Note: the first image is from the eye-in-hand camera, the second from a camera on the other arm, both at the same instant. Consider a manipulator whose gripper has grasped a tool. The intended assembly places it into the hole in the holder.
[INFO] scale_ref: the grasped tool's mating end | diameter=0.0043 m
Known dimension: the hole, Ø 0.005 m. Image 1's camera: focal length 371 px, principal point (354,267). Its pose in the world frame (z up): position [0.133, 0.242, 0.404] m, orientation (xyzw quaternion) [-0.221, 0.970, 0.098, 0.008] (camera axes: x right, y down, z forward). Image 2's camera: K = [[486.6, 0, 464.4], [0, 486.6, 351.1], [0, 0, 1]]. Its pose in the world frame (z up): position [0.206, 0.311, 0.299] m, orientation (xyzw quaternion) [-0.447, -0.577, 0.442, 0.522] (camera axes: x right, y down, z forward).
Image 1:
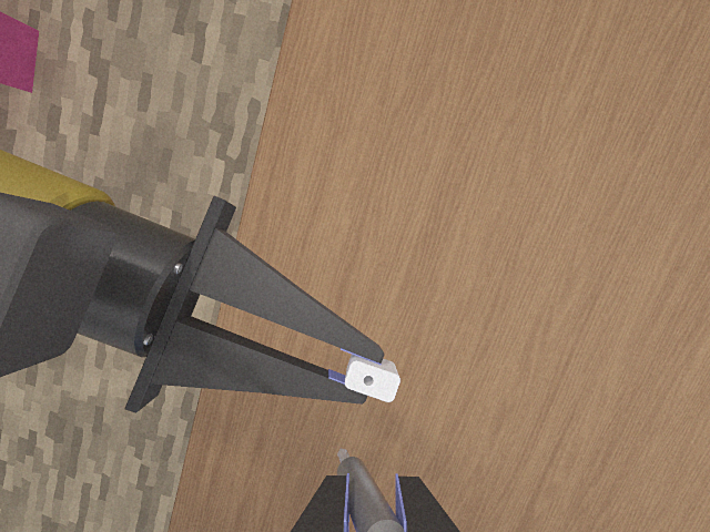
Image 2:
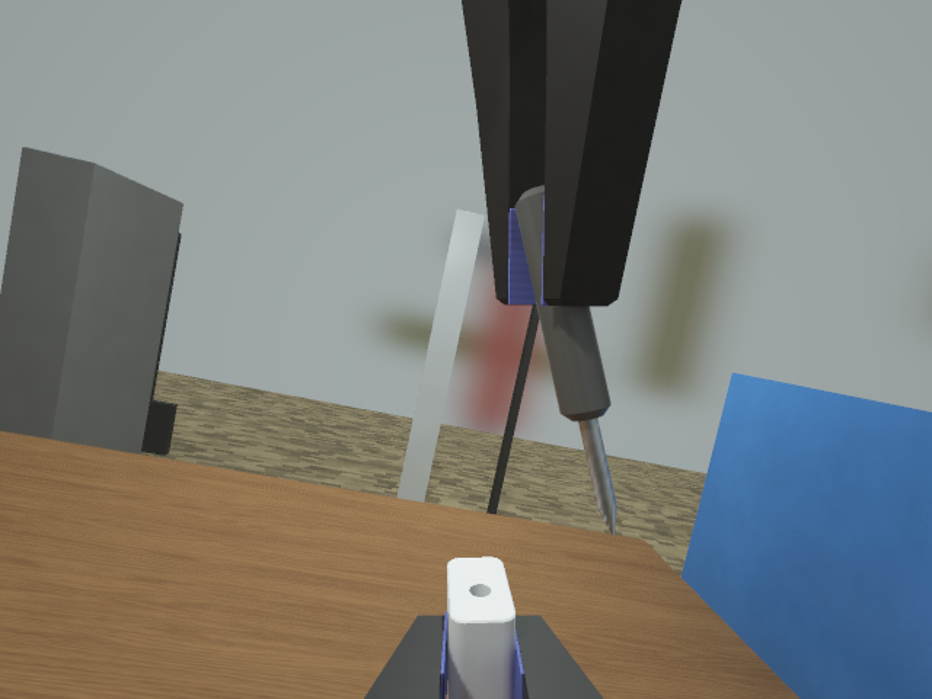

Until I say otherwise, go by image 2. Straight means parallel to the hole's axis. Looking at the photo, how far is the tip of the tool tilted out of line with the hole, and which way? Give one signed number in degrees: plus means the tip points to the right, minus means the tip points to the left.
14°

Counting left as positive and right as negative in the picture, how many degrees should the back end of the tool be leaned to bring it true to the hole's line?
-14°

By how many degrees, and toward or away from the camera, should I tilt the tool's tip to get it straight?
5 degrees, away from the camera.

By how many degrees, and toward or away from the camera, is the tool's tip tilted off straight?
5 degrees, toward the camera.

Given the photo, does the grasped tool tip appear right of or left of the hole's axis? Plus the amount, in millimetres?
right, 29 mm

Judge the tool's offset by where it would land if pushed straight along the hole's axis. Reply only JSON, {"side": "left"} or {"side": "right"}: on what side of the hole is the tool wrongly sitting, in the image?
{"side": "right"}
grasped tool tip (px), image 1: (340,449)
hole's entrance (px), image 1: (368,380)
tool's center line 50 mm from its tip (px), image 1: (364,499)
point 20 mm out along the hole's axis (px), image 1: (369,394)
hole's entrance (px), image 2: (480,590)
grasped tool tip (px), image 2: (613,534)
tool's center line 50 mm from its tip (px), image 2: (564,311)
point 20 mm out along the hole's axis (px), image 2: (481,505)
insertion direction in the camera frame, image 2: [-0.01, 0.99, 0.11]
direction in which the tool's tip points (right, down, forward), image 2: [0.21, 0.98, -0.02]
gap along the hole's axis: 14 mm
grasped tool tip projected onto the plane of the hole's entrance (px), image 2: (610,595)
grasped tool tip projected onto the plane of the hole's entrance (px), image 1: (342,435)

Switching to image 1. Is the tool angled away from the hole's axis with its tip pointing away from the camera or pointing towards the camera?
away

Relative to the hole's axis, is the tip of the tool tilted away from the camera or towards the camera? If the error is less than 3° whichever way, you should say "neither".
away

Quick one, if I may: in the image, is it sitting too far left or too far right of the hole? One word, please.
left

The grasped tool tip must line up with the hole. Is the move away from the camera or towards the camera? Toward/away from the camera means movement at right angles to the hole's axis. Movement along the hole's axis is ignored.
towards

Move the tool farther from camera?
No
